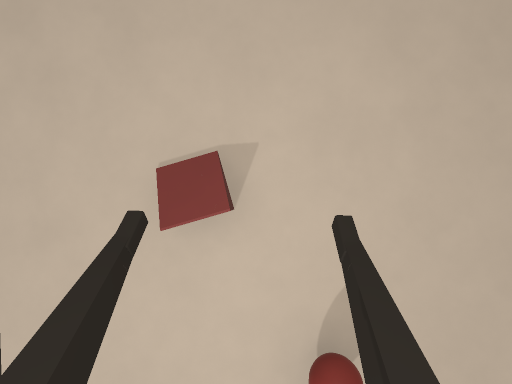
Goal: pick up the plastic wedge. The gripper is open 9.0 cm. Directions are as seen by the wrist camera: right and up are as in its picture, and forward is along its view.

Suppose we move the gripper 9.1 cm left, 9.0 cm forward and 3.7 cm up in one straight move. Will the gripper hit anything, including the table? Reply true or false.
false
